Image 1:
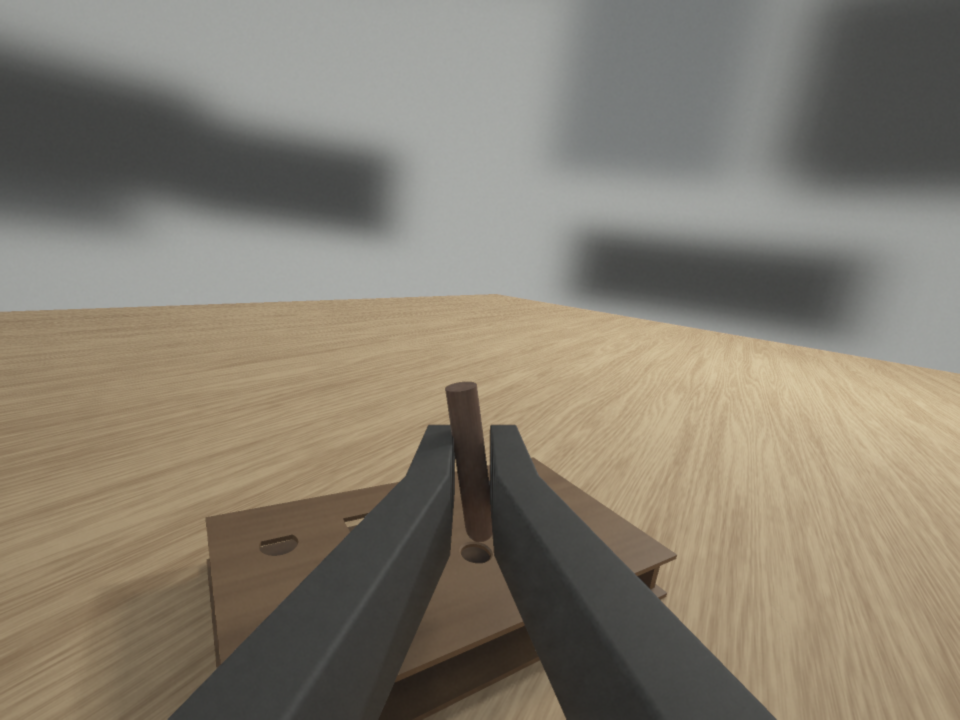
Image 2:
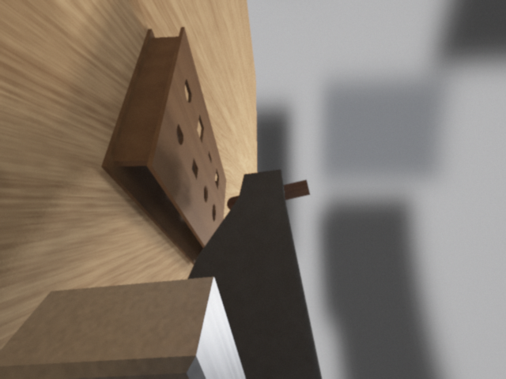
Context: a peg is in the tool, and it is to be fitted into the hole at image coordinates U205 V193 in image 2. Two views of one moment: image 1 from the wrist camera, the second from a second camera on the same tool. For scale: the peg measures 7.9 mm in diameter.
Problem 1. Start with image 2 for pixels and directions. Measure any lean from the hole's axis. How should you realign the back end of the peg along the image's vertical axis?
Tilt it down

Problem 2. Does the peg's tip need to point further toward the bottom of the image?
No

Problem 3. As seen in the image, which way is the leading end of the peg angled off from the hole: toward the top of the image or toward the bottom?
bottom

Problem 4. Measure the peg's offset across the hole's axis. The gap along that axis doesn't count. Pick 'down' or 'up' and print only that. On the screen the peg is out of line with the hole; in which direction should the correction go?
up

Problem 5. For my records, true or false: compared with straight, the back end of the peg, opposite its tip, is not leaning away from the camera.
True

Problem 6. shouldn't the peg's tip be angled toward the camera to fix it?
yes

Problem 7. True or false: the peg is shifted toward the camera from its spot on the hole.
True

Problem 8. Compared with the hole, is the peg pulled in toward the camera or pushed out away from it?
Pulled in

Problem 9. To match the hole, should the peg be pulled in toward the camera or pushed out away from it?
Pushed out
